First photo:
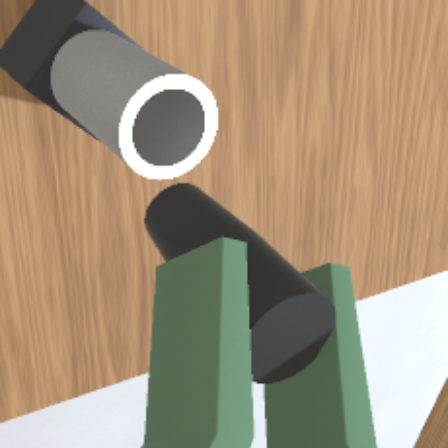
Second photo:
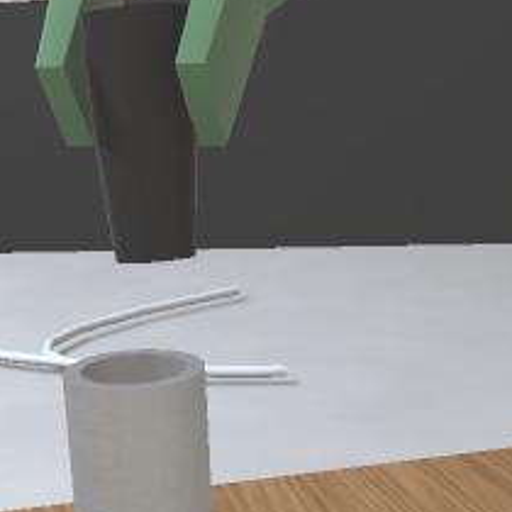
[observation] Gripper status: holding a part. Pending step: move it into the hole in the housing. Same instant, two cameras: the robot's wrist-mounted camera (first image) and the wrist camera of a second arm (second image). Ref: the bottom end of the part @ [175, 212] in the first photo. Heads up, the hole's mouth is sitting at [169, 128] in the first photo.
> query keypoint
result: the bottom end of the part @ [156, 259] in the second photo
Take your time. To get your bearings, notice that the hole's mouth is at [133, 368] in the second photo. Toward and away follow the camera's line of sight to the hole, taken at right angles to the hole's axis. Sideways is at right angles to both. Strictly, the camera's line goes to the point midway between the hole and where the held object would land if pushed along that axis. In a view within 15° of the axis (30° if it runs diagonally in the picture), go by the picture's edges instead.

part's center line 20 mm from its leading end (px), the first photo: [235, 279]
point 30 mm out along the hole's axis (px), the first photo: [258, 190]
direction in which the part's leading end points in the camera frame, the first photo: [-0.42, -0.49, 0.76]
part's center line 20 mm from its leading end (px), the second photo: [144, 117]
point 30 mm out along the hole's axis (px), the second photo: [118, 152]
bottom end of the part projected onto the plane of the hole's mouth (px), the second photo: [161, 346]
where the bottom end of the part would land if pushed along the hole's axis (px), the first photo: [143, 184]

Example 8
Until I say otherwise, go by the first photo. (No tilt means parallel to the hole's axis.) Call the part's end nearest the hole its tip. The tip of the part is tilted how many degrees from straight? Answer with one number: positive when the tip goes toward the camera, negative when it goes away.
+5°

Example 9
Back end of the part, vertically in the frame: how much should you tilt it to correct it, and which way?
5°, up
